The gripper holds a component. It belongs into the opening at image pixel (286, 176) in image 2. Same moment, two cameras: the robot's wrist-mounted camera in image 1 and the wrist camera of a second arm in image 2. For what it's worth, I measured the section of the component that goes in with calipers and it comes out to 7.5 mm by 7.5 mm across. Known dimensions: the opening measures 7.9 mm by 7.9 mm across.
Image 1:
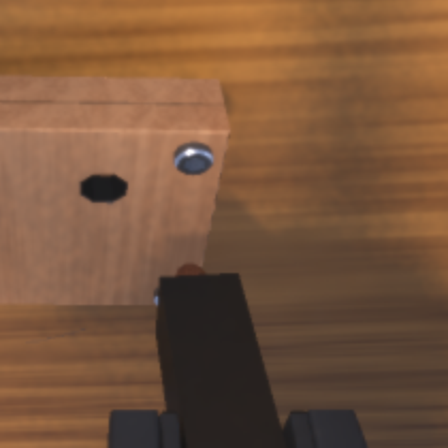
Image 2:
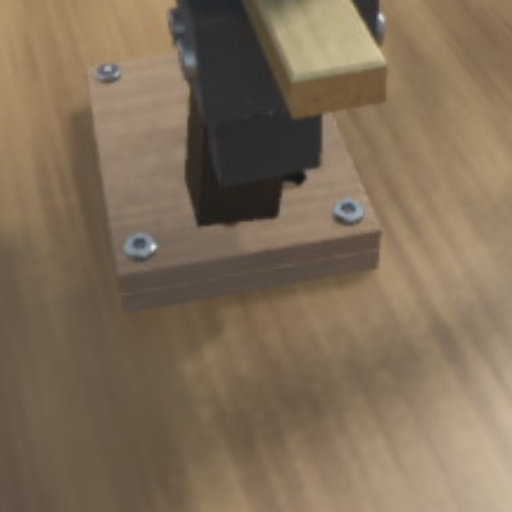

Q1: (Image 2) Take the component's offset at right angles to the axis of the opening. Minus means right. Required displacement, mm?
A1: -12 mm

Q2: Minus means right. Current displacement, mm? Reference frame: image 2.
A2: 12 mm

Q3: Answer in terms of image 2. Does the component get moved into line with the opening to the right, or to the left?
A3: right

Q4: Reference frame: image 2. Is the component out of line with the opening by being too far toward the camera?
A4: Yes

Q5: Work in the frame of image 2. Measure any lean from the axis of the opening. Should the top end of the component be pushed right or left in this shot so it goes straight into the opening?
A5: Left.

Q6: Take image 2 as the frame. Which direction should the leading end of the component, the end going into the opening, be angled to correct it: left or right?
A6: right

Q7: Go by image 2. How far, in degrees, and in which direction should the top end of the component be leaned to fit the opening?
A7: 6° to the left
